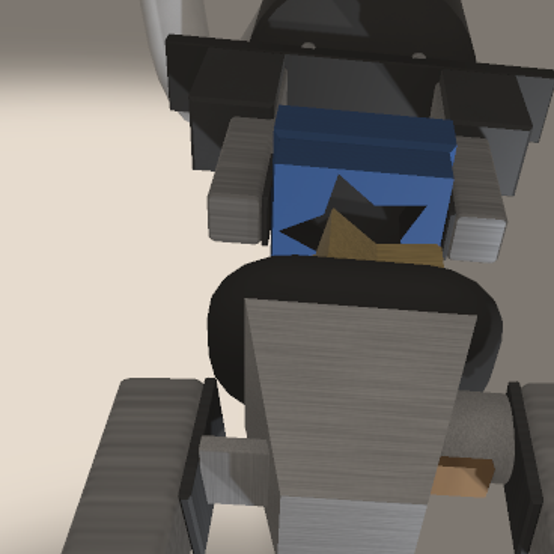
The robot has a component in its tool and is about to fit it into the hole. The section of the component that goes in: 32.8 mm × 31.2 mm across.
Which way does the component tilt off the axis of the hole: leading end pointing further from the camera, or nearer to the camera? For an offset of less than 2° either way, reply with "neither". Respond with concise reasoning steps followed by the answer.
Leading end at (355, 278)
30 mm back along its center line: (351, 418)
If it were straight, that would be at (351, 418)
The difference has a component of 0.1 px nearer to the camera
At about 4.23 px/mm, that's 0.1 / 4.23 = 0.0 mm
Its rear end leans asin(0.0 / 30) = 0° that way
=> neither

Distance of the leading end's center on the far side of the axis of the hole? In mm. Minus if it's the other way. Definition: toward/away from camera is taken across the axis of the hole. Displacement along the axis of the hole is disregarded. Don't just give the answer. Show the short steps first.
Leading end at (355, 278), hole at (357, 237)
Gap along the axis ≈ 32.5 mm
Pushed straight in, it lands at (358, 175)
Its miss has a component of 61.4 px nearer to the camera
Scale that way ≈ 3.57 px/mm
Offset = 61.4 / 3.57 = 17.2 mm
=> -17.2

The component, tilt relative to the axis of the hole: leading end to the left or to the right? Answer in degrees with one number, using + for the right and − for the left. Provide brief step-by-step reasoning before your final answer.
Leading end at (355, 278)
30 mm back along its center line: (351, 418)
If it were straight, that would be at (351, 418)
The difference has a component of 0.0 px to the left
At about 6.79 px/mm, that's 0.0 / 6.79 = 0.0 mm
Its rear end leans asin(0.0 / 30) = 0° that way
=> 0
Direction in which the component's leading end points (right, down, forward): [0.01, -0.60, 0.80]
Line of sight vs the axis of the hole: 40°
